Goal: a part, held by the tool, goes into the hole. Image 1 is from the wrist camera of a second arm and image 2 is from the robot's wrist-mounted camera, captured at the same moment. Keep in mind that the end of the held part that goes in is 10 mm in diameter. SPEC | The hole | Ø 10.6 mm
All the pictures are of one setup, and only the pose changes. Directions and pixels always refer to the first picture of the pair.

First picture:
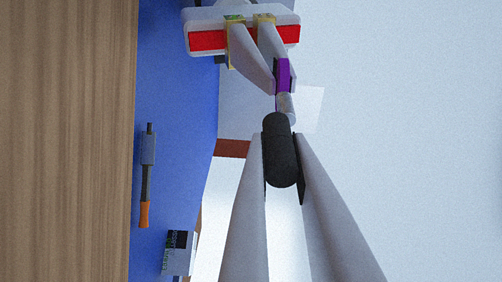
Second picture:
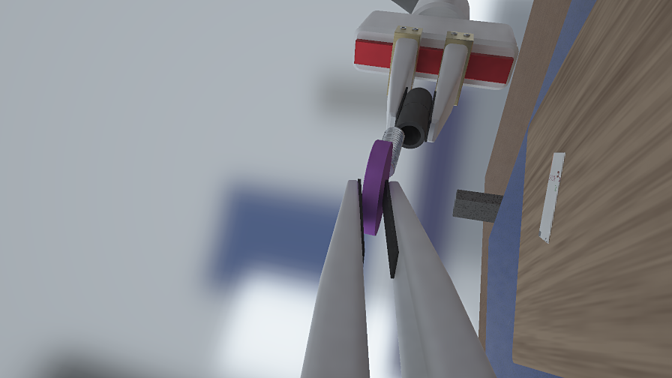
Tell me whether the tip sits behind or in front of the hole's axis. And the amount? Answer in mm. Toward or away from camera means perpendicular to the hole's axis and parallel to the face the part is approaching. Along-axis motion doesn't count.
behind, 1.4 mm
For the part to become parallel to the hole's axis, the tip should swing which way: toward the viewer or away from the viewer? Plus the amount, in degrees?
away, 2 degrees
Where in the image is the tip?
(287, 120)
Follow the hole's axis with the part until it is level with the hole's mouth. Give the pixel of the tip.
(288, 123)
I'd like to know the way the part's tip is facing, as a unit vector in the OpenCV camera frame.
[-0.01, 0.59, -0.81]

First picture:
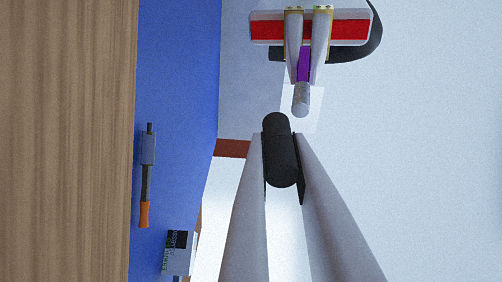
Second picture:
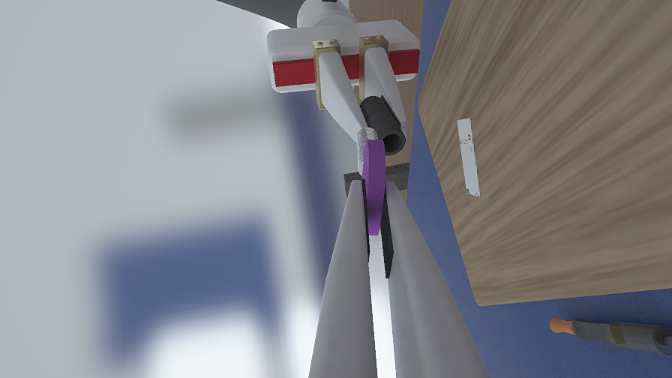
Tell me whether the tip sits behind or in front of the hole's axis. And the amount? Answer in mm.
in front, 3.6 mm
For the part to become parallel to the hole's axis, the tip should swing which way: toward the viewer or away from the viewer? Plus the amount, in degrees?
away, 3 degrees
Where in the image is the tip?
(300, 111)
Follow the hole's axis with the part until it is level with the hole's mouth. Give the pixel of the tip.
(300, 112)
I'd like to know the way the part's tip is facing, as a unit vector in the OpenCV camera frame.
[-0.18, 0.60, -0.78]

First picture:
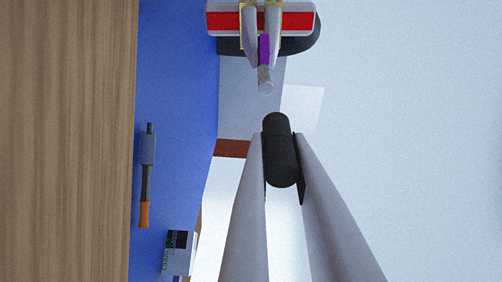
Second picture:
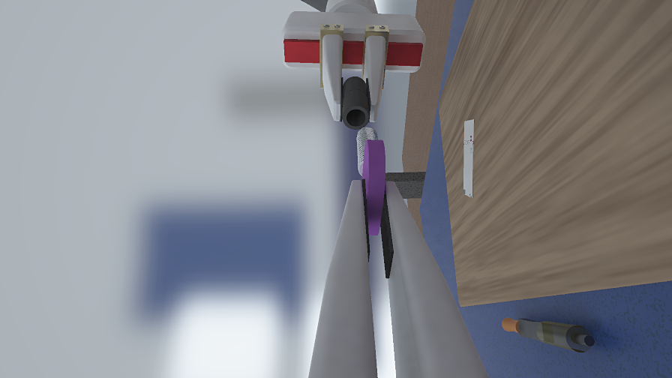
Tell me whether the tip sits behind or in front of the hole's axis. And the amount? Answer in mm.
in front, 6.2 mm
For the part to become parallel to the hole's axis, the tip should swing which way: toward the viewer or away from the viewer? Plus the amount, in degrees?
0 degrees
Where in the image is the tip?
(266, 88)
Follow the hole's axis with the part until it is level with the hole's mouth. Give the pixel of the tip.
(268, 114)
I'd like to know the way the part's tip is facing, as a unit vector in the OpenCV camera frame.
[0.00, 0.62, -0.79]

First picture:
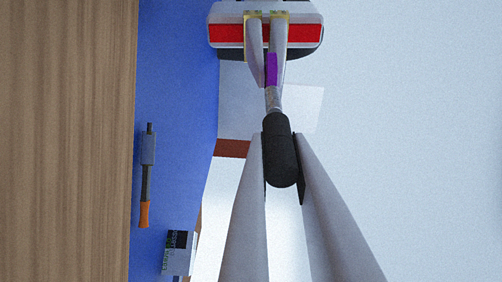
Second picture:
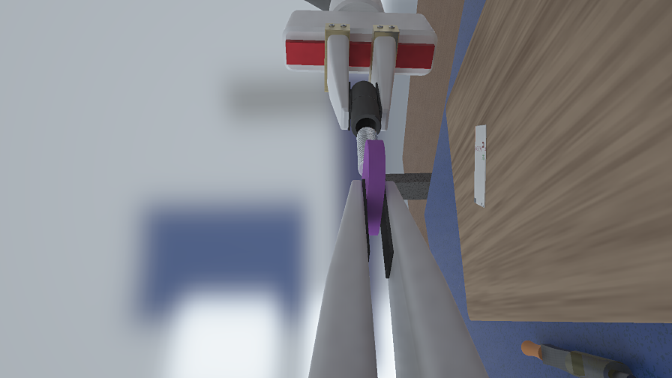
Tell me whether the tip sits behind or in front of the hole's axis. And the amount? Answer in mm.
0.0 mm
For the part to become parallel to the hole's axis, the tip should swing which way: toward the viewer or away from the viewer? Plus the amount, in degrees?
0 degrees
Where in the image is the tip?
(274, 114)
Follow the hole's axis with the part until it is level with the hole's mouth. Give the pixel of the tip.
(275, 122)
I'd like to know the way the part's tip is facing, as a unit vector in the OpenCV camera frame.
[0.00, 0.62, -0.79]
